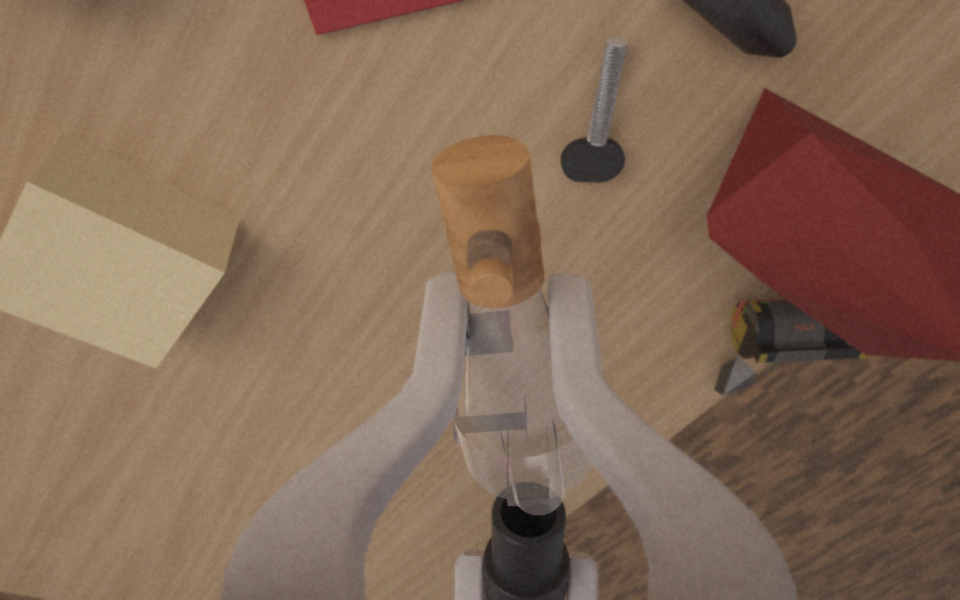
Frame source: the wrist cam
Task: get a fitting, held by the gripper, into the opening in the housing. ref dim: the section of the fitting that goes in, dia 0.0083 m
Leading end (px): (539, 493)
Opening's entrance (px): (528, 512)
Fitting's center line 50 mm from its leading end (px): (496, 252)
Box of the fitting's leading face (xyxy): [515, 473, 563, 515]
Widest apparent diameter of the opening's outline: 57 px
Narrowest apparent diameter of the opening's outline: 49 px
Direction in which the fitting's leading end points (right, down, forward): [0.16, 0.75, 0.65]
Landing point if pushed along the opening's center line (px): (538, 507)
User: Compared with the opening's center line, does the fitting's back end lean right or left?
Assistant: Left
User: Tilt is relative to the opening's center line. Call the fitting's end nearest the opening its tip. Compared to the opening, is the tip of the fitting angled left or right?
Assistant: Right.
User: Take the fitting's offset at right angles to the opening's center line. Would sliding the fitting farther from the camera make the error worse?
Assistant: Yes
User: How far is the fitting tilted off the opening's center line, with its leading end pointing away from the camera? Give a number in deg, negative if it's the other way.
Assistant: 2
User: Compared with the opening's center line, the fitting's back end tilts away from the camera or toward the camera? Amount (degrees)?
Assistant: Toward, 2 deg
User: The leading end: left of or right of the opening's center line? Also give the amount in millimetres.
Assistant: Right, 2 mm
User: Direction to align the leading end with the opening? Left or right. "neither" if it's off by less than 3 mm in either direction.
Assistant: neither
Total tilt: 8 deg
